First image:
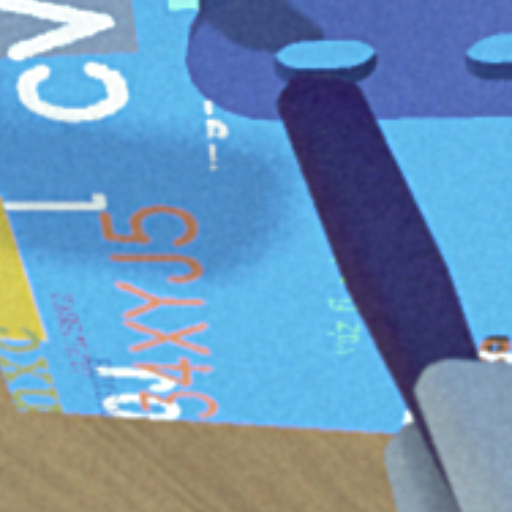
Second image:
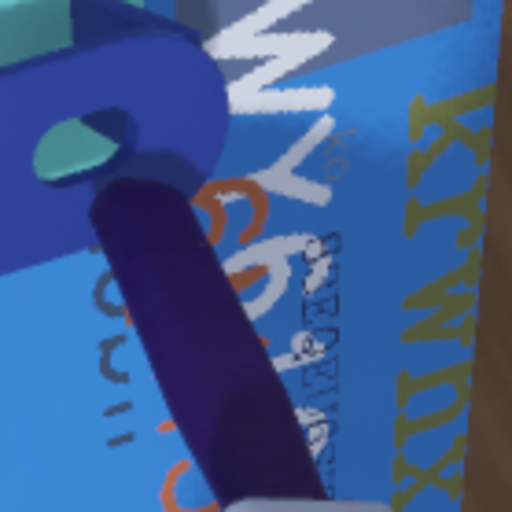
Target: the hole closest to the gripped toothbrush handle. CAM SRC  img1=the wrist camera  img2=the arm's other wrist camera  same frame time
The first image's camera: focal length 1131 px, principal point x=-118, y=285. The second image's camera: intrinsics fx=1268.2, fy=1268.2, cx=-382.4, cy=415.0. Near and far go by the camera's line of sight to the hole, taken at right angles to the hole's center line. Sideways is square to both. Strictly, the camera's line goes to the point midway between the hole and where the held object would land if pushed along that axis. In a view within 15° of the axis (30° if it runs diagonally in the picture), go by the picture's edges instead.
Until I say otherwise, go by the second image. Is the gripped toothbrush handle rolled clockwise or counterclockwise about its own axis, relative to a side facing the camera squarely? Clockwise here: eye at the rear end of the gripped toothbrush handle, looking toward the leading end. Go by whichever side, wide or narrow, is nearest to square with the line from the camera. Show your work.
Across its leading end, its midline runs from x=101, y=190 to x=157, y=191
Square to the camera, that would run from x=102, y=203 to x=157, y=178
So it's rolled about 34° clockwise
=> Clockwise

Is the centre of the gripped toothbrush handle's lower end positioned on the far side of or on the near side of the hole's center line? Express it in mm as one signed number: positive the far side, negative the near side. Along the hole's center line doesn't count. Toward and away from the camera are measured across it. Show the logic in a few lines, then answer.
The second image: leading end at x=129, y=191, hole at x=86, y=148
The first image: leading end at x=312, y=85, hole at x=324, y=63
Let g be the gap along the axis, d the offset away from the second image's camera, and s the offset downward in the second image
s ≈ 1.6 mm
In the second image it looks 7.6 mm out along the axis: 0.55 g + 0.84 d - 0.01 s = 7.6
In the first image it looks 3.0 mm out along the axis: 0.71 g - 0.51 d - 0.48 s = 3.0
Solving: g = 8.0 mm, d = 3.8 mm
=> 3.8

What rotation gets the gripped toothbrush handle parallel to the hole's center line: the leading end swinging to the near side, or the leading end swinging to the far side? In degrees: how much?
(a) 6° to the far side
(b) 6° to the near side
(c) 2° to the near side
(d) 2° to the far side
c

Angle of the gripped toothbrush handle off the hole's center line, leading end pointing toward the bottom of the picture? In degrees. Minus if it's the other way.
-18

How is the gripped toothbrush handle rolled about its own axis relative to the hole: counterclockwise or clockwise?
Clockwise

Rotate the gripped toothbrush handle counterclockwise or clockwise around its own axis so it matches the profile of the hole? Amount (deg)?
Counterclockwise, 14°
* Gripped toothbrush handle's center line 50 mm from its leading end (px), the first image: x=420, y=334
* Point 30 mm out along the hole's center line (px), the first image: x=321, y=223
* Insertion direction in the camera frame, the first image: [0.22, -0.83, 0.52]
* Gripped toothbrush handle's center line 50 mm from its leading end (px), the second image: x=259, y=471
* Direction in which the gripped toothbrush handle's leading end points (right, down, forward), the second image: [0.03, -0.69, 0.73]
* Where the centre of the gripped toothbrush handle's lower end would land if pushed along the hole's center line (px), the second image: x=99, y=171
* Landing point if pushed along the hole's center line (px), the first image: x=314, y=45
